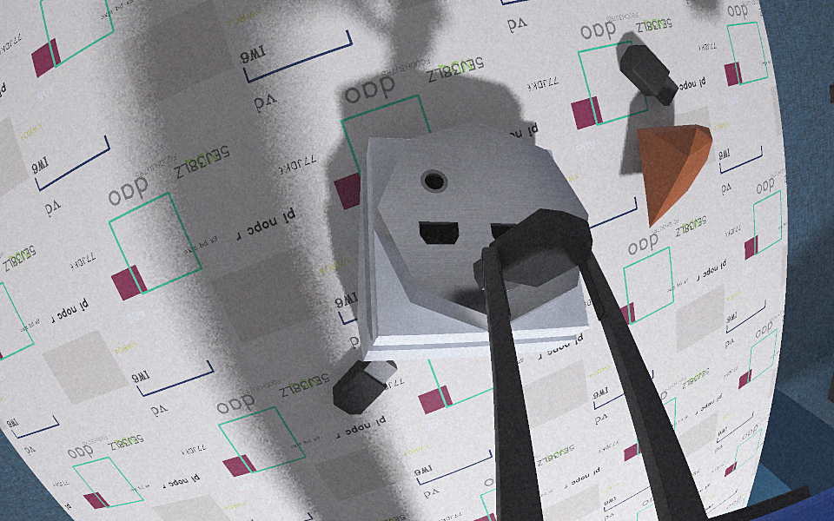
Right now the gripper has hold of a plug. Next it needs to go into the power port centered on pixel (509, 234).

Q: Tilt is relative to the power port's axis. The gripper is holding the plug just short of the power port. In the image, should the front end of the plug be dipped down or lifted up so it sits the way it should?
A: up

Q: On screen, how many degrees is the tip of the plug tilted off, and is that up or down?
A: 5°, down

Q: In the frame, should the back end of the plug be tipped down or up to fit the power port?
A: down

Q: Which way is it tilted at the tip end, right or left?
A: left

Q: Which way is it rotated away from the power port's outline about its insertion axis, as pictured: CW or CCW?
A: CW

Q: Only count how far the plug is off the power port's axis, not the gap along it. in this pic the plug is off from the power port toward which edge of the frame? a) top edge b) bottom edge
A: b

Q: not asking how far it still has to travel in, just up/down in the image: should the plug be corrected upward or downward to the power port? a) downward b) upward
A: b

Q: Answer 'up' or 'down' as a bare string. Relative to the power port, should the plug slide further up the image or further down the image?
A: up

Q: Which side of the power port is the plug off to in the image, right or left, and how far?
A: Left, 17 mm

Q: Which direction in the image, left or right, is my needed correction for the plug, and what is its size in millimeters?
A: Right, 17 mm
